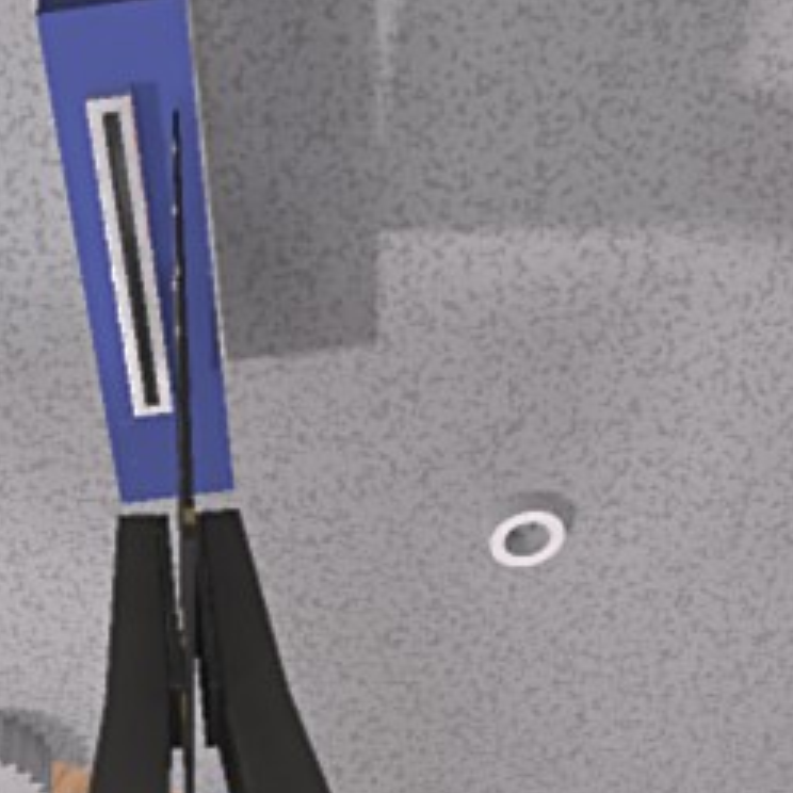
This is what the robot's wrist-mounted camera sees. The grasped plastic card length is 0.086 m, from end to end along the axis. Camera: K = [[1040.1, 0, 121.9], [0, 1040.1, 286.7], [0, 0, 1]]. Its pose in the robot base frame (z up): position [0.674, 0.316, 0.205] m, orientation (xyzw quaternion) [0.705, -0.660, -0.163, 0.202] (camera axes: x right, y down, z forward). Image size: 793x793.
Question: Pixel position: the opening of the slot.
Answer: (133, 271)

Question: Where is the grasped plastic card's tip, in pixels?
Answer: (177, 267)

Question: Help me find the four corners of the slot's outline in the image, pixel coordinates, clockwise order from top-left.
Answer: (101, 113), (119, 110), (160, 405), (145, 407)

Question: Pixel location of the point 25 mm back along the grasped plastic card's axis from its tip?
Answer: (179, 359)

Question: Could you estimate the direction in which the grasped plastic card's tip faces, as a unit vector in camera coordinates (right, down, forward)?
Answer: [0.03, -0.53, 0.85]

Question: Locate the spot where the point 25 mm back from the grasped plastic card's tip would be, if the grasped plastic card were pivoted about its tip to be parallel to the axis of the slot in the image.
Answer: (191, 353)

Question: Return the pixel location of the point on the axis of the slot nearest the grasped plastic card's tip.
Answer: (134, 281)

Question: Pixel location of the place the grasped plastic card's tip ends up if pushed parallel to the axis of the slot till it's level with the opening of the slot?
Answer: (175, 257)

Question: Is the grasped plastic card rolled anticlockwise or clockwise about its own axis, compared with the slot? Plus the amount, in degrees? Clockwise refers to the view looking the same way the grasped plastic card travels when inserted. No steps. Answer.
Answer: 5° clockwise

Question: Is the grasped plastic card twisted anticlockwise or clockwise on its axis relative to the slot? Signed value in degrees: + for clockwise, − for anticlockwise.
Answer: +5

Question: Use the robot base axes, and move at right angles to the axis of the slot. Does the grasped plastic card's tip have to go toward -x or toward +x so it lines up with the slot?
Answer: -x

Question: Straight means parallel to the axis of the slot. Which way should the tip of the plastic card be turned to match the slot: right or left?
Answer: Left

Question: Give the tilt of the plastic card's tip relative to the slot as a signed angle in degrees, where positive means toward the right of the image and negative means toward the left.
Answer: +4°

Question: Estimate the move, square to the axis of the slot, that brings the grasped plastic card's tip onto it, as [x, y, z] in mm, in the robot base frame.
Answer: [-3.0, 6.7, 0.0]

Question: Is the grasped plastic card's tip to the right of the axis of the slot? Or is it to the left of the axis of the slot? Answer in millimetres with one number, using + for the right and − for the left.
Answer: +7

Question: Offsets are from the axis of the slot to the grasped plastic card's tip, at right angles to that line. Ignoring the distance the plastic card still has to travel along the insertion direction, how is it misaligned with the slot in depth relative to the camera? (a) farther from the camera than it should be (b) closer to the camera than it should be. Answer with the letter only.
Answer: b

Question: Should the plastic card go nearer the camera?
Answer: No

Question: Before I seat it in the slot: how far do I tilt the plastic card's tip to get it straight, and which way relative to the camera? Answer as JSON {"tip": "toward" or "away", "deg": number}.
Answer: {"tip": "away", "deg": 2}

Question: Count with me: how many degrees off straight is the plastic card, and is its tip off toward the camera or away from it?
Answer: 2 degrees, toward the camera.

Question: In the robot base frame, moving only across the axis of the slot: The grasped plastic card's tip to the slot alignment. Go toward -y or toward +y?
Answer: +y

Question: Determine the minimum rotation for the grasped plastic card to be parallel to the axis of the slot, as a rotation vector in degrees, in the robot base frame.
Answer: [4, 2, 0]
